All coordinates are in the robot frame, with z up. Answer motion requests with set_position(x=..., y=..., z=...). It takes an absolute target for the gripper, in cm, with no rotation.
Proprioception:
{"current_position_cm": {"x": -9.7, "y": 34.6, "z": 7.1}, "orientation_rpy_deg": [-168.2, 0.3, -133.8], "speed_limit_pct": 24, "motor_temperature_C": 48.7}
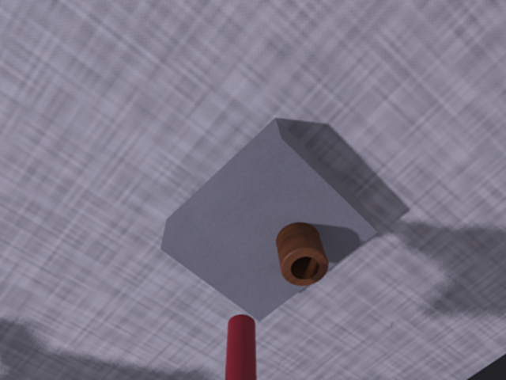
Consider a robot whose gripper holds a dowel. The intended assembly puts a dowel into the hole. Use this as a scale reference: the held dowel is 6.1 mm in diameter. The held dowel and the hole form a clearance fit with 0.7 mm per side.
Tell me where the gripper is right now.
{"x": -9.7, "y": 34.6, "z": 7.1}

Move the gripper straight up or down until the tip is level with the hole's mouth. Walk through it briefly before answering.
Now at {"x": -9.7, "y": 34.6, "z": 7.1}
Move by {"x": 0.0, "y": 0.0, "z": -2.1}
x: -9.7 + 0.0 = -9.7
y: 34.6 + 0.0 = 34.6
z: 7.1 - 2.1 = 5.0
So: set_position(x=-9.7, y=34.6, z=5.0)

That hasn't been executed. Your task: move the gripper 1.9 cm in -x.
set_position(x=-11.6, y=34.6, z=7.1)
